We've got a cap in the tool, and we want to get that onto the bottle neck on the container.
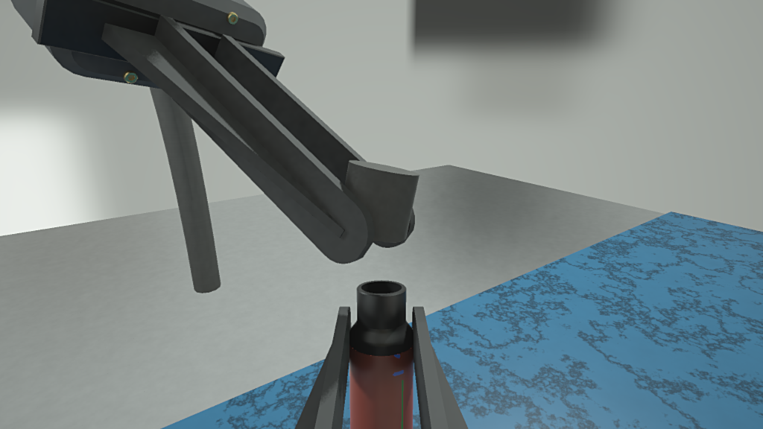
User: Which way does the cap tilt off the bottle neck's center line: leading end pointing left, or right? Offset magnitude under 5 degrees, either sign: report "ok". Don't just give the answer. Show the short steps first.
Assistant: Leading end at (371,231)
20 mm back along its center line: (383,170)
If it were straight, that would be at (371,168)
The difference has a component of 12.1 px right
At about 3.21 px/mm, that's 12.1 / 3.21 = 3.8 mm
Its rear end leans asin(3.8 / 20) = 11° that way, so its leading end points left
=> Left
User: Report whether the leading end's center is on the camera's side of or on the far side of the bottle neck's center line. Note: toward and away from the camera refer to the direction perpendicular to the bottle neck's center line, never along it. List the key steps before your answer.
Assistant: Leading end at (371,231), bottle neck at (381,287)
Gap along the axis ≈ 22.7 mm
Pushed straight on, it lands at (372,300)
Its miss has a component of 12.9 px towards the camera
Scale that way ≈ 0.95 px/mm
Offset = 12.9 / 0.95 = 13.6 mm
=> Camera's side
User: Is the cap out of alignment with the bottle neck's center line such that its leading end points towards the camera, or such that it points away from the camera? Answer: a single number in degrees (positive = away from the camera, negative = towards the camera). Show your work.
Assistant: If it were straight, the cap would be seen about 80° from end-on
It's seen about 76° from end-on
Its rear end leans 80 - 76 = 4° towards the camera, so its leading end points away from the camera
=> 4
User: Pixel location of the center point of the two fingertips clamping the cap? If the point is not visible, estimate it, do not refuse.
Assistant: (387,243)
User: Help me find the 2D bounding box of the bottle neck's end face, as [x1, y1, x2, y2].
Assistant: [356, 280, 406, 295]
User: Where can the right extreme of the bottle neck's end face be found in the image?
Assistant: (406,287)
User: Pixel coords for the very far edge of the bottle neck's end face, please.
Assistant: (381,279)
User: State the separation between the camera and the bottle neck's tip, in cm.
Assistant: 14.6 cm
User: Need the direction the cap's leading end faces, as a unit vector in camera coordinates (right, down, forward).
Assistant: [-0.19, 0.96, 0.20]
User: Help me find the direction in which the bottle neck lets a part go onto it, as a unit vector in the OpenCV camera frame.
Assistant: [0.00, 0.99, 0.13]
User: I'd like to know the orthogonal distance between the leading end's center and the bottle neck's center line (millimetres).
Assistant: 14.0 mm
